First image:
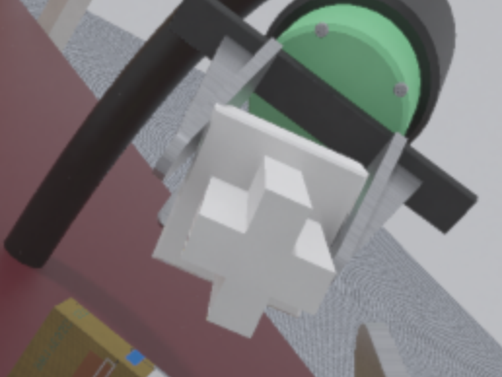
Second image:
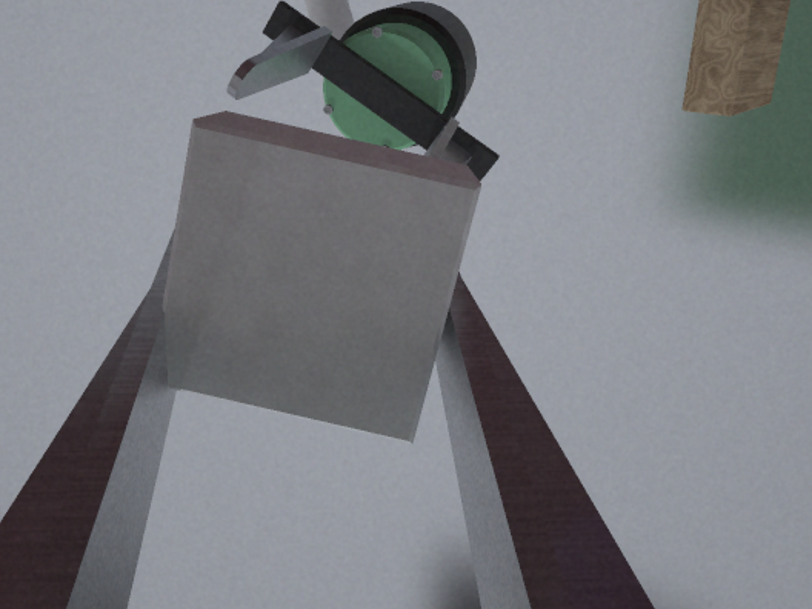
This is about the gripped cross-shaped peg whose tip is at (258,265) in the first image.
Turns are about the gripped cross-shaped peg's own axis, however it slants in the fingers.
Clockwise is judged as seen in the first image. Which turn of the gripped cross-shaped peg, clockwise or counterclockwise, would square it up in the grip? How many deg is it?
clockwise, 12°

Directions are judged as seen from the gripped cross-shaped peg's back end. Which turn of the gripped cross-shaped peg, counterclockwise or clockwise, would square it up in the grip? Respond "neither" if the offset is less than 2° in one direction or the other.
counterclockwise
